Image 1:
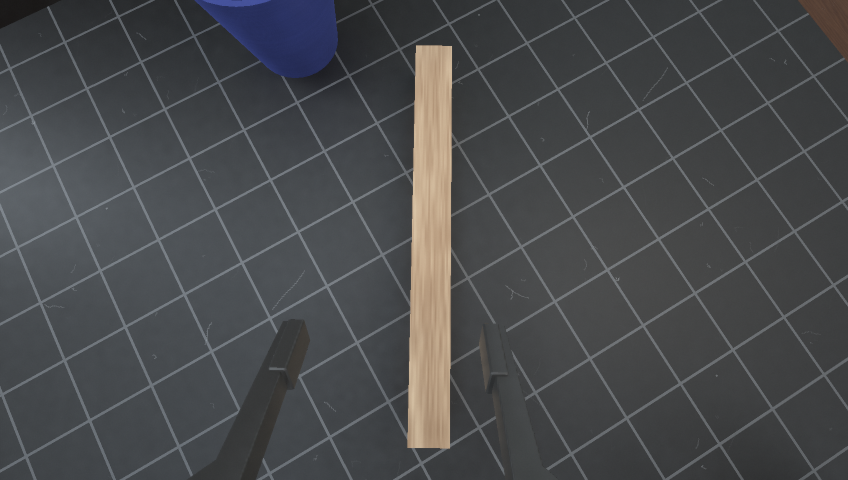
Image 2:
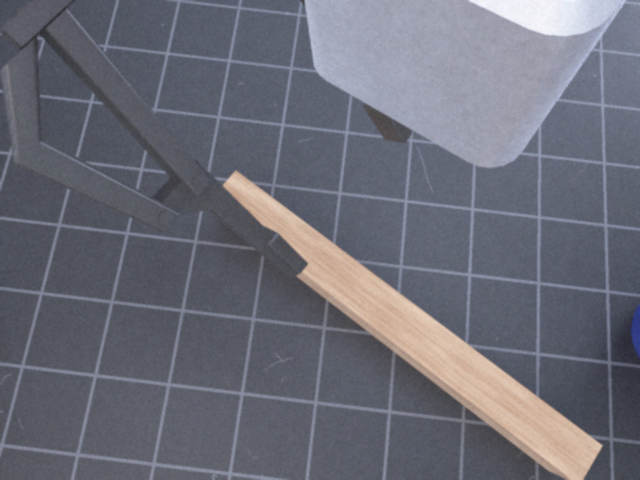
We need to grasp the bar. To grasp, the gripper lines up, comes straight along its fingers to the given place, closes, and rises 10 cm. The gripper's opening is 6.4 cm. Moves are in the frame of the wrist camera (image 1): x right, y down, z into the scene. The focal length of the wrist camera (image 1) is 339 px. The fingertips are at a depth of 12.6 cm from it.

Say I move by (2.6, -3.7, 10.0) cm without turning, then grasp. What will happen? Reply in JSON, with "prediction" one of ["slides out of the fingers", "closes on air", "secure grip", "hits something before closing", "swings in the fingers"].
{"prediction": "secure grip"}

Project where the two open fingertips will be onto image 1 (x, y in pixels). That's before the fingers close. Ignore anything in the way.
(397, 234) and (493, 236)

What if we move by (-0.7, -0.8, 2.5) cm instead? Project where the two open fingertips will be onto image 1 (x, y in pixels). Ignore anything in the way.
(312, 297) and (456, 300)

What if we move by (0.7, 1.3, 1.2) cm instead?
(334, 355) and (492, 358)

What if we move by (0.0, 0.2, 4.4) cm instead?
(338, 309) and (465, 312)

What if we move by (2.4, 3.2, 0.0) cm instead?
(372, 416) and (545, 419)
